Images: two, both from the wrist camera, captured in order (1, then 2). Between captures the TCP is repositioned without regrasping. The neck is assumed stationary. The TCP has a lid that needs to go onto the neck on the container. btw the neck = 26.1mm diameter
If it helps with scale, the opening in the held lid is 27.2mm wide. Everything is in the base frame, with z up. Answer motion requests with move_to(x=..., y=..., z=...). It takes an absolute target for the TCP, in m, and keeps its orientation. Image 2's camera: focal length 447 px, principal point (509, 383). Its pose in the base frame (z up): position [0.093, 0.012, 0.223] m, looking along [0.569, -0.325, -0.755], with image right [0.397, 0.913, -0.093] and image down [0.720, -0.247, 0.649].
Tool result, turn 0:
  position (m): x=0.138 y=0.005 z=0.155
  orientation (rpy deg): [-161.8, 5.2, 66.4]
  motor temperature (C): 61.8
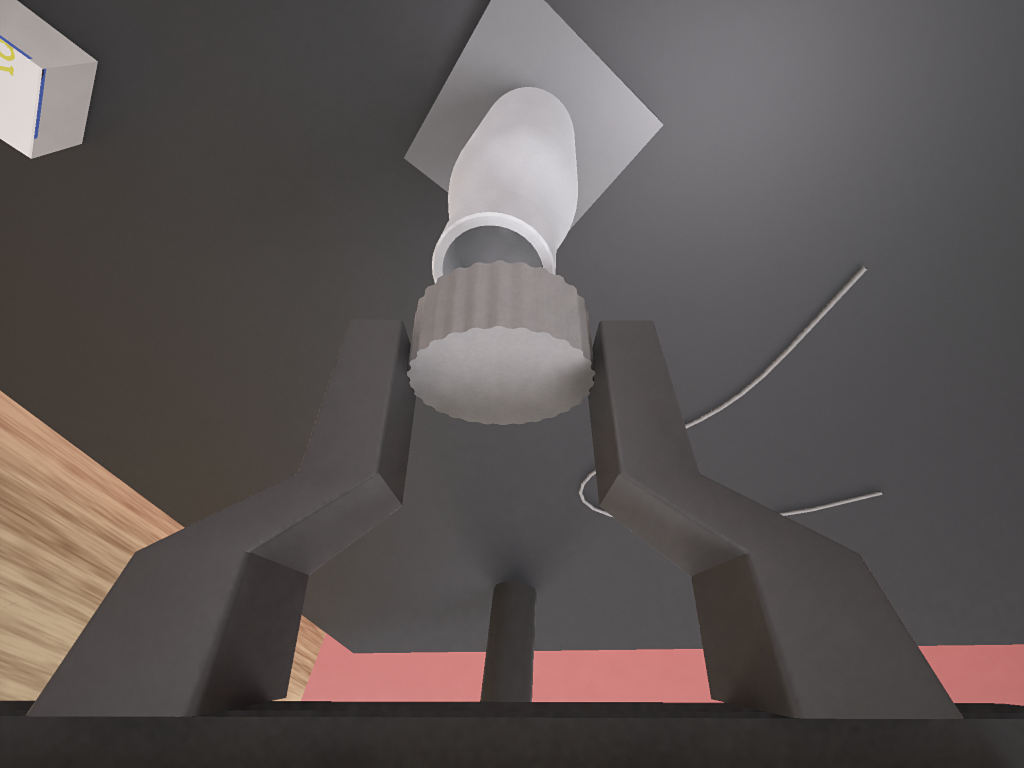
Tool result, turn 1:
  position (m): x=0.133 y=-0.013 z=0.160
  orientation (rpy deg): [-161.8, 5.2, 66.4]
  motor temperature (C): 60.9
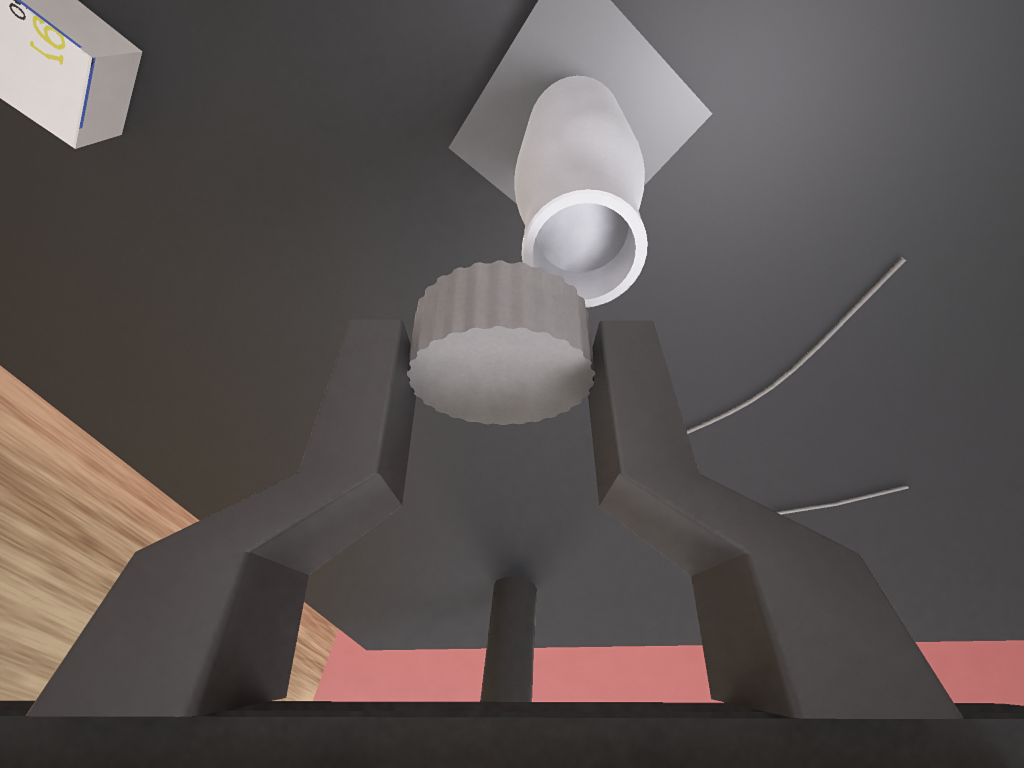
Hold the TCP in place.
move_to(x=0.133, y=-0.013, z=0.160)
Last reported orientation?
[-161.8, 5.2, 66.4]
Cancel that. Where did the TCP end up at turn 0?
x=0.138 y=0.005 z=0.155
